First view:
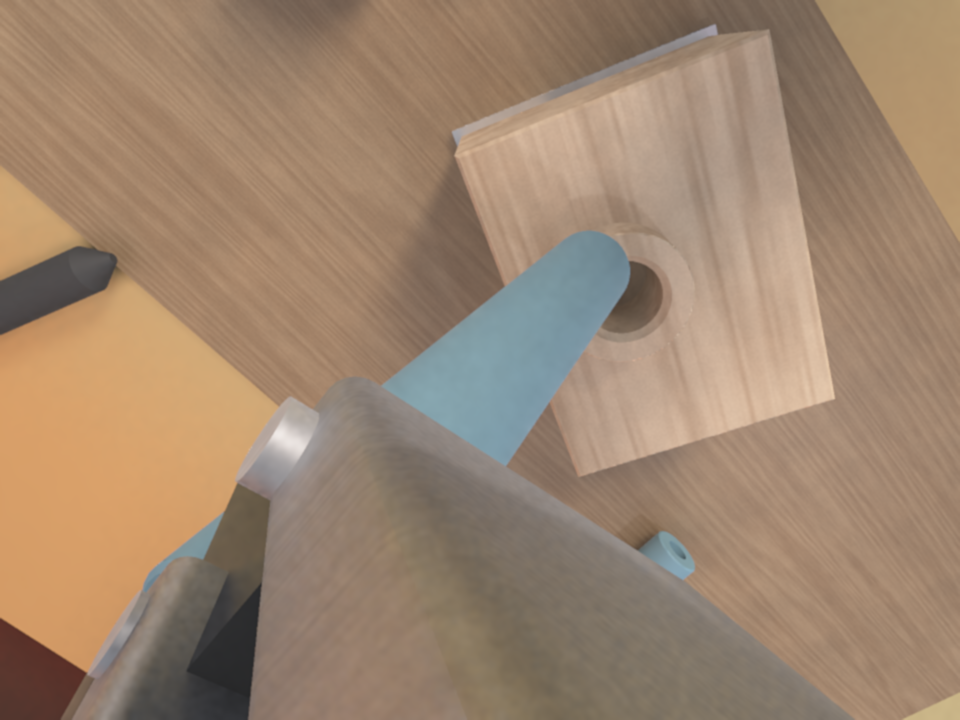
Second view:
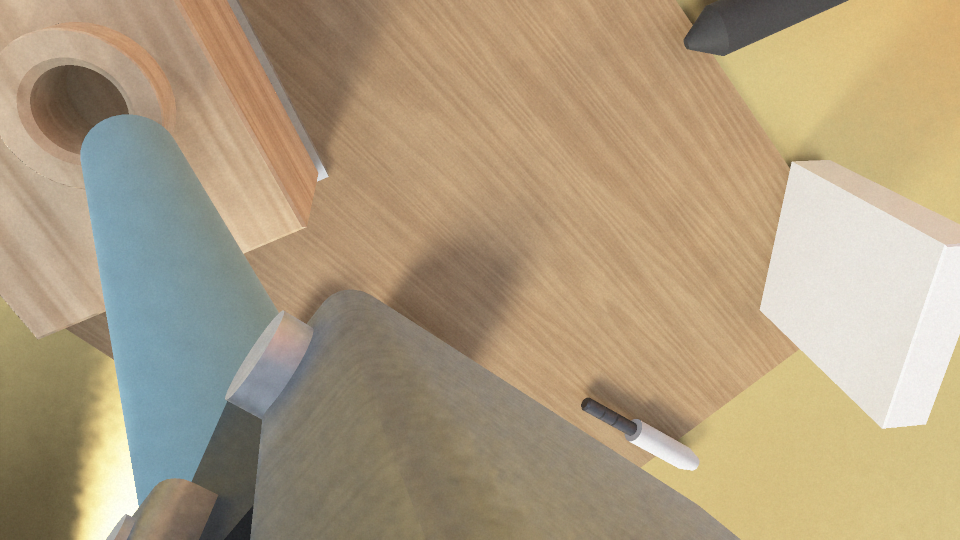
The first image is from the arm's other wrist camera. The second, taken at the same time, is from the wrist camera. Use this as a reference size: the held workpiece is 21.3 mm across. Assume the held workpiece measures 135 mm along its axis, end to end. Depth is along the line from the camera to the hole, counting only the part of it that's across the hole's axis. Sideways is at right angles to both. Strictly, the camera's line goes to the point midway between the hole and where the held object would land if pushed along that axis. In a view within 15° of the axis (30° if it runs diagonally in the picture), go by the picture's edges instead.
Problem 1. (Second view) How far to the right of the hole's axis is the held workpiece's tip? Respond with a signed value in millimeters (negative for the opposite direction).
11.5

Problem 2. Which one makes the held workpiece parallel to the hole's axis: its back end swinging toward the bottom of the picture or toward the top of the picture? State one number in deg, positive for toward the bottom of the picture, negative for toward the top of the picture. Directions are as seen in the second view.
-1

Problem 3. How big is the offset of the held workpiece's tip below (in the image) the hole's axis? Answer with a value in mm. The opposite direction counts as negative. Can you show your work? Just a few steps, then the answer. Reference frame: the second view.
Leading end at (132, 159), hole at (77, 113)
Gap along the axis ≈ 5.0 mm
Pushed straight in, it lands at (138, 153)
Its miss has a component of 42.7 px toward the bottom of the picture
Scale that way ≈ 4.23 px/mm
Offset = 42.7 / 4.23 = 10.1 mm
Final answer: 10.1

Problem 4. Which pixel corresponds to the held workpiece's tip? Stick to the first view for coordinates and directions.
(589, 270)

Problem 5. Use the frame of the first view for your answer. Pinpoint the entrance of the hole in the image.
(625, 300)

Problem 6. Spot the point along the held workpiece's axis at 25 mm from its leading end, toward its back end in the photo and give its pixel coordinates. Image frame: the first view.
(563, 298)

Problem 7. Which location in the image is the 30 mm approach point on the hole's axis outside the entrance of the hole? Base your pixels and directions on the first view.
(649, 343)

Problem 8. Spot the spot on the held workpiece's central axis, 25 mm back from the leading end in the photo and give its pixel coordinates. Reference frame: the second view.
(144, 191)

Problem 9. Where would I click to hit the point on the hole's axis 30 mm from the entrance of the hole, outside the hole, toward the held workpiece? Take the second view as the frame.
(19, 149)

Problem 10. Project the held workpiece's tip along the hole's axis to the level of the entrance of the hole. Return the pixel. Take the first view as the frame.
(586, 265)

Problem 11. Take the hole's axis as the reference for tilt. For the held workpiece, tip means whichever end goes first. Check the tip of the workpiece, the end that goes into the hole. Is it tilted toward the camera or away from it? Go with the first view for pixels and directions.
Away from it

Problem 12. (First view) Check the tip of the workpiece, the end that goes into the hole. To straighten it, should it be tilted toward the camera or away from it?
Toward the camera
